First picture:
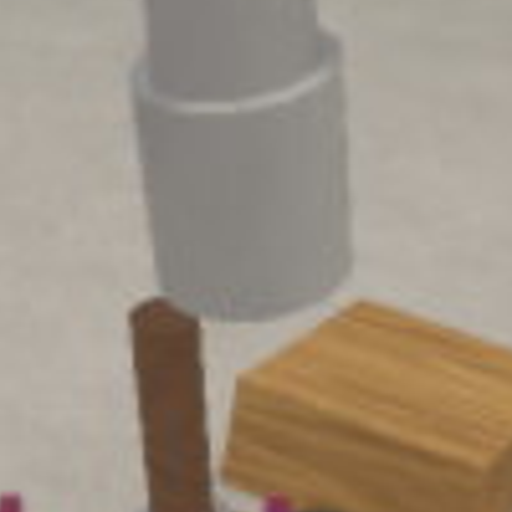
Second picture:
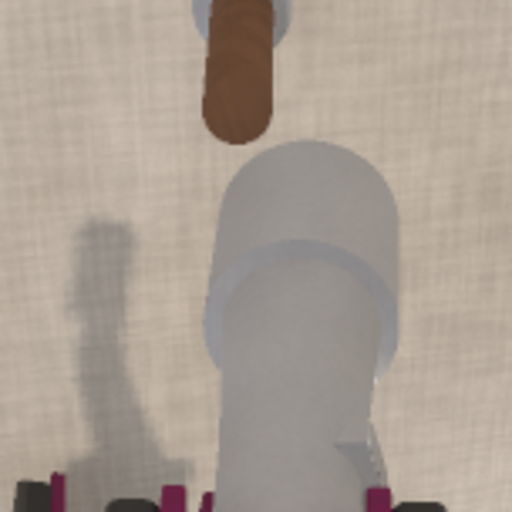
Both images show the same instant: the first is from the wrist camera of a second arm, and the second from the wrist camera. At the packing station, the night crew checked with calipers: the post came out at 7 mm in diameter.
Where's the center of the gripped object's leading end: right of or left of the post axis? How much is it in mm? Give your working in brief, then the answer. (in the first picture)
Leading end at (254, 271), post at (164, 313)
Gap along the axis ≈ 7.4 mm
Pushed straight on, it lands at (257, 342)
Its miss has a component of 91.3 px right
Scale that way ≈ 10.43 px/mm
Offset = 91.3 / 10.43 = 8.8 mm
So: 8.8 mm right
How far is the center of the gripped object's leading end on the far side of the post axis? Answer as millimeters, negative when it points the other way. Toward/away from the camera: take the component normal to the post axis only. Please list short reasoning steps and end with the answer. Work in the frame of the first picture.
The first picture: leading end at (254, 271), post at (164, 313)
The second picture: leading end at (308, 225), post at (237, 111)
Let g be the gap along the axis, d the offset away from the first picture's camera, and s the offset to the right in the first picture
s ≈ 8.8 mm
In the first picture it looks 3.0 mm out along the axis: 0.86 g + 0.5 d - 0.02 s = 3.0
In the second picture it looks 10.1 mm out along the axis: 0.42 g - 0.9 d + 0.14 s = 10.1
Solving: g = 7.4 mm, d = -6.4 mm
So: -6.4
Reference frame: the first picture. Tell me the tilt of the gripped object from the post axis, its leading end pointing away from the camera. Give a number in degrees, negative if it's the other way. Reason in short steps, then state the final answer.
Leading end at (254, 271)
20 mm back along its center line: (233, 54)
If it were straight, that would be at (244, 52)
The difference has a component of 1.0 px towards the camera
At about 4.9 px/mm, that's 1.0 / 4.9 = 0.2 mm
Its tail end leans asin(0.2 / 20) = 1° that way, so its leading end points away from the camera
So: 1
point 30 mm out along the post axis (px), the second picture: (229, 266)
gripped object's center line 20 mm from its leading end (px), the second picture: (300, 334)
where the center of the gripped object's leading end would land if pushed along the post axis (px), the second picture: (308, 189)
